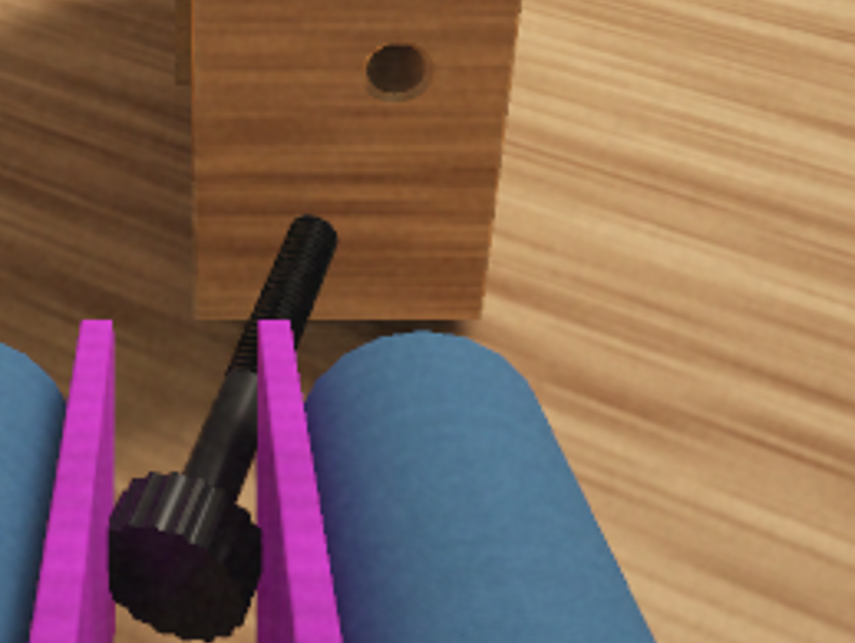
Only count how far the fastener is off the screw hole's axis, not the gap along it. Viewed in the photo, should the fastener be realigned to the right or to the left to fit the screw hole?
Right
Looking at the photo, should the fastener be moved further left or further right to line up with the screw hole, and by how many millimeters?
Further right, 7 mm
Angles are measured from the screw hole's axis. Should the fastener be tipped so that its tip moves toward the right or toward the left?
Its tip should move toward the left.
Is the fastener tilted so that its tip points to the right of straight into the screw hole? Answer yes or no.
yes
